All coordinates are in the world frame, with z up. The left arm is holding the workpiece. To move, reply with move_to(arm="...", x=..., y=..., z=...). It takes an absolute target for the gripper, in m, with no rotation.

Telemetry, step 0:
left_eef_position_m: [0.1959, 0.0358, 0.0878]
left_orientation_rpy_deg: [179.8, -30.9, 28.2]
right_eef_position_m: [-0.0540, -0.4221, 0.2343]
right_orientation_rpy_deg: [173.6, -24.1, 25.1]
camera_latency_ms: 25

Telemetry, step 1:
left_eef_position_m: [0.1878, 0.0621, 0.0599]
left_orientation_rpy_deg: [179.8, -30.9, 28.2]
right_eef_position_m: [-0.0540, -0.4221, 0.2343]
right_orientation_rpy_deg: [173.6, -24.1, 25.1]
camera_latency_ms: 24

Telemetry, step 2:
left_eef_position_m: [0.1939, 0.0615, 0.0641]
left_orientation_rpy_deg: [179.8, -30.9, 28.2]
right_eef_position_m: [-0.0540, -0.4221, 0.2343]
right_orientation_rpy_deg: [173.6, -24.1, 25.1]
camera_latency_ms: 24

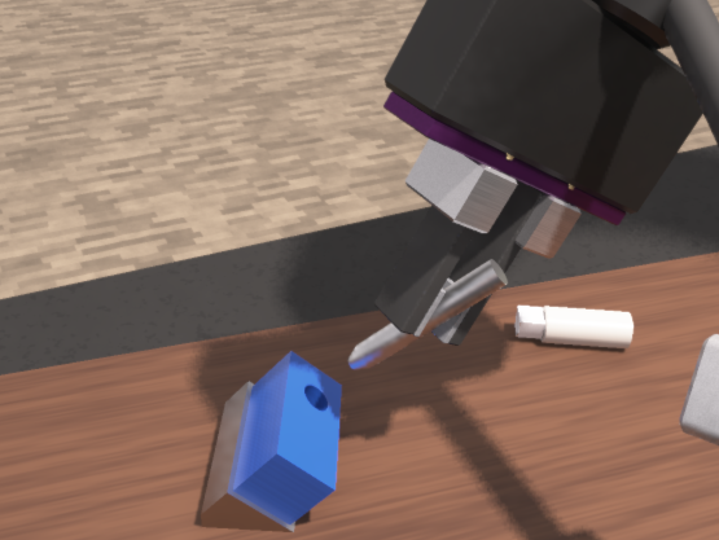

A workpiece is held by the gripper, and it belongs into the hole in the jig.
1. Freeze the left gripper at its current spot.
move_to(arm="left", x=0.1939, y=0.0615, z=0.0641)

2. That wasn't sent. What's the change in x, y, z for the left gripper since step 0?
[-0.0020, 0.0257, -0.0237]
